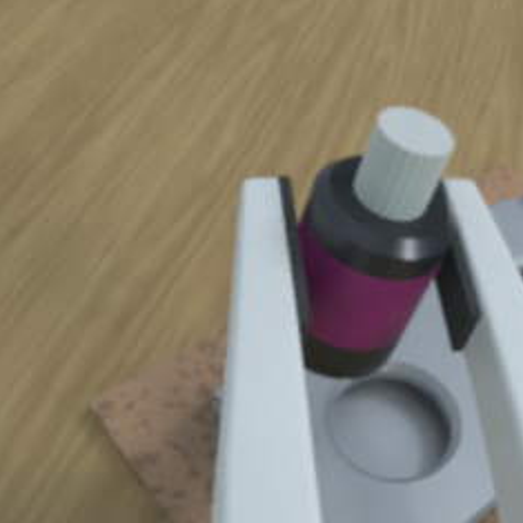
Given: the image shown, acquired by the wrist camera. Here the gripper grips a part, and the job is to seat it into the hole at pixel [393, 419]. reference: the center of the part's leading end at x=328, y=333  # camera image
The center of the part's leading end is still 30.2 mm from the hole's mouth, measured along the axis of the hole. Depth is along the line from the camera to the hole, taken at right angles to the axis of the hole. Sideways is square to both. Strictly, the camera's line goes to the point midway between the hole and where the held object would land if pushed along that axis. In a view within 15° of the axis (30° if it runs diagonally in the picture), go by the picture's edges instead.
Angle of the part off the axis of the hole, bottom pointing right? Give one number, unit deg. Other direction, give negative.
-6
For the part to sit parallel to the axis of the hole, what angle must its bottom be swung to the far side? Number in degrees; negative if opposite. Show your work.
Bottom at x=328, y=333
30 mm back along its center line: x=384, y=206
If it were straight, that would be at x=358, y=214
The difference has a component of 17.0 px to the far side
At about 4.62 px/mm, that's 17.0 / 4.62 = 3.7 mm
Its rear end leans asin(3.7 / 30) = 7° that way, so its bottom points to the near side
Answer: 7
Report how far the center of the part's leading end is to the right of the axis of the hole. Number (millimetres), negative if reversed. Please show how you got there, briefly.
Bottom at x=328, y=333, hole at x=393, y=419
Gap along the axis ≈ 30.2 mm
Pushed straight in, it lands at x=304, y=420
Its miss has a component of 83.7 px left
Scale that way ≈ 4.82 px/mm
Offset = 83.7 / 4.82 = 17.4 mm
Answer: -17.4
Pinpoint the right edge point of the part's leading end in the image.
x=377, y=354
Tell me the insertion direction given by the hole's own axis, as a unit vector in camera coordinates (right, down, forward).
[0.00, 0.76, 0.65]
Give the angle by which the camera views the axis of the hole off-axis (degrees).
33
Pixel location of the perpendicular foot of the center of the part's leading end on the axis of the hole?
x=430, y=333
